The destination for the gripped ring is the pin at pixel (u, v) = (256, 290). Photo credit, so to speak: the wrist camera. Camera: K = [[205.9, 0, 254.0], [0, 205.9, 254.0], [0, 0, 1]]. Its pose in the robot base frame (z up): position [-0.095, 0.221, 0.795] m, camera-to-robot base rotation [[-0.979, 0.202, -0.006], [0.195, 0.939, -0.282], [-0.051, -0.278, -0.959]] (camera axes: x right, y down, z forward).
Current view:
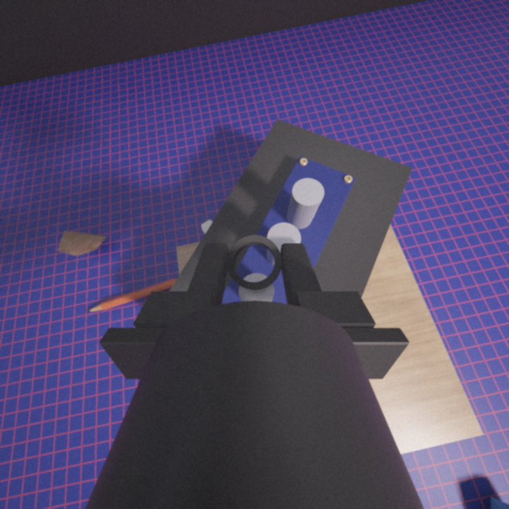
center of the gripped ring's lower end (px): [255, 263]
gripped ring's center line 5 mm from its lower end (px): [254, 261]
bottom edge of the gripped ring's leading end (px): [255, 290]
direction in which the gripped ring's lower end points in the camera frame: [0.11, 0.24, 0.97]
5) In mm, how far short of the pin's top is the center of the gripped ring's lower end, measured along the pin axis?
Hard to tell from nearly end-on: probably 0 to 8 mm. A side view would settle it.
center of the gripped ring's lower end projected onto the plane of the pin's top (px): [255, 264]
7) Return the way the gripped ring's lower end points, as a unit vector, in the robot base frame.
[-0.07, -0.03, -1.00]
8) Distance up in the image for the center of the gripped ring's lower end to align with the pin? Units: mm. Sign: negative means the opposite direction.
-15.7
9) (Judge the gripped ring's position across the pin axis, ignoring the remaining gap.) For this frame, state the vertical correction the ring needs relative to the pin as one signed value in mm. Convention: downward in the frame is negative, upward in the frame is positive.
-15.7 mm
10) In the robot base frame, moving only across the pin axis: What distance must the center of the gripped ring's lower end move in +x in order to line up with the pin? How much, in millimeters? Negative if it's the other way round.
2.3
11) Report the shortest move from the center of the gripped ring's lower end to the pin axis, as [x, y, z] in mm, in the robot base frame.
[2.3, 15.6, 0.0]
